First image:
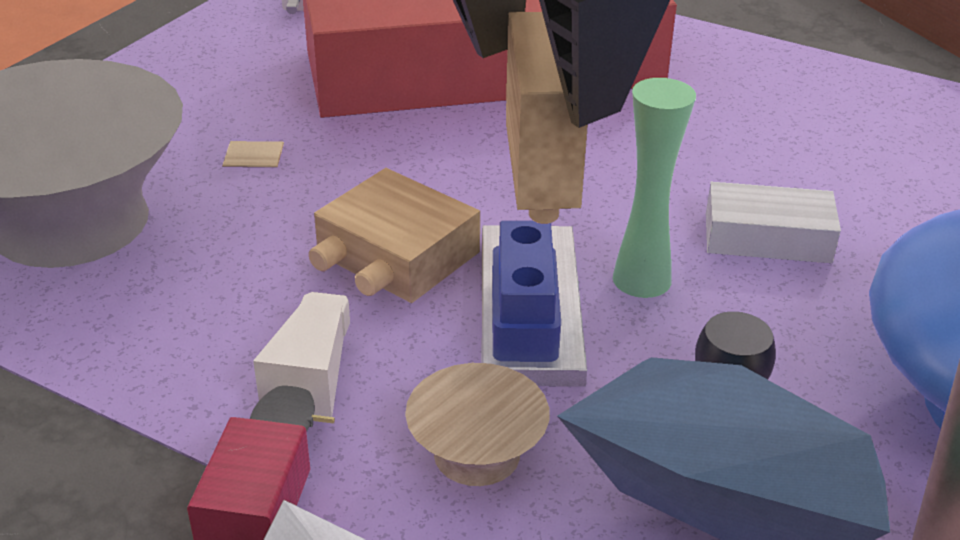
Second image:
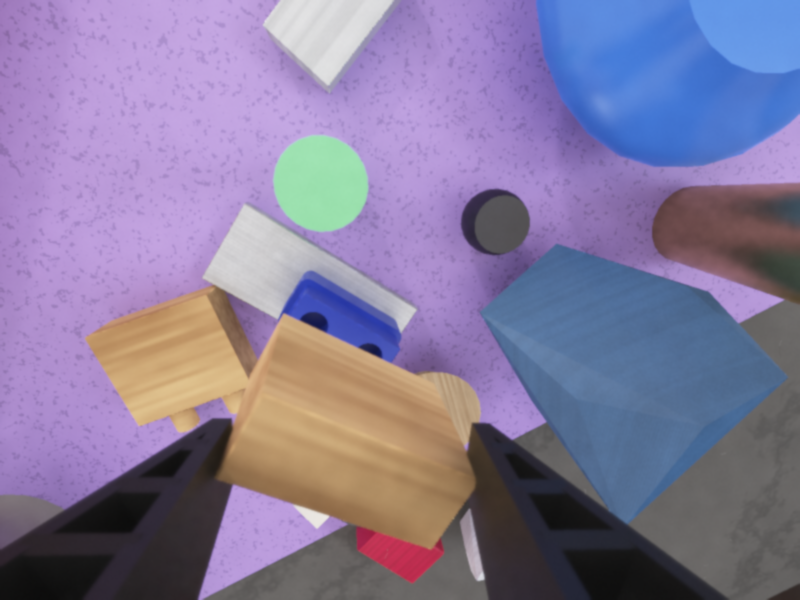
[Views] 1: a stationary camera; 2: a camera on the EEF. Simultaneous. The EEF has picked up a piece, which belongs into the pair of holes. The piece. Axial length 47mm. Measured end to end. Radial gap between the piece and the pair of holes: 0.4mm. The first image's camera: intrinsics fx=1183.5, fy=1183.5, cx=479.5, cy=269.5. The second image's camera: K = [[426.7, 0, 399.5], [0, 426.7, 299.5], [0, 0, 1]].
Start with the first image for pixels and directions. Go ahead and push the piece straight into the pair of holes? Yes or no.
No. Swing the piece's back end 3° away from the viewer, pivoting on its tip. Twist it 3° clockwise, as seen from its back end. Shift the piece 3.1 mm to the left and 1.1 mm toward the viewer. Then guide it straight in.

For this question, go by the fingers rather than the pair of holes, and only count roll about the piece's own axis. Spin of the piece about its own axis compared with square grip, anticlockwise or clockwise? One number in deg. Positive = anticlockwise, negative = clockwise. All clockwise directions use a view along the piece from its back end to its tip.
-27
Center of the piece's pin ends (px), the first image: (540, 194)
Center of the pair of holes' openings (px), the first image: (527, 255)
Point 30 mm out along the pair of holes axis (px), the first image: (530, 170)
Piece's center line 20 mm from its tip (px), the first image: (543, 136)
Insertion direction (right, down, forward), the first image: [-0.01, 0.79, 0.61]
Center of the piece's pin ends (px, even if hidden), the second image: (344, 360)
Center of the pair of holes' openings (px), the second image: (341, 341)
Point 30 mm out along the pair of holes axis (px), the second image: (341, 385)
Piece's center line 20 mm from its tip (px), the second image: (348, 398)
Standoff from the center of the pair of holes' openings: 21.5 mm
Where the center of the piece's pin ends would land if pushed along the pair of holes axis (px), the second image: (344, 332)
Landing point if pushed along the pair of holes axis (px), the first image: (537, 253)

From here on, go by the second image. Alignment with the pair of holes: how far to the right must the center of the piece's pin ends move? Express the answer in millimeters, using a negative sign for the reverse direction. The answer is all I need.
-0.9

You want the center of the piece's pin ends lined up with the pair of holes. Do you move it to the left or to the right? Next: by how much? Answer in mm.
0.9 mm left

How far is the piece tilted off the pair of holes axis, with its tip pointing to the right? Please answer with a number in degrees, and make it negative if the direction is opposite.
-2

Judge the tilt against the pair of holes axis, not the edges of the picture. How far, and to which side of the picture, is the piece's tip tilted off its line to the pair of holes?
2° to the left

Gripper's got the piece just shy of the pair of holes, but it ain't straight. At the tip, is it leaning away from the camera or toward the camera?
Toward
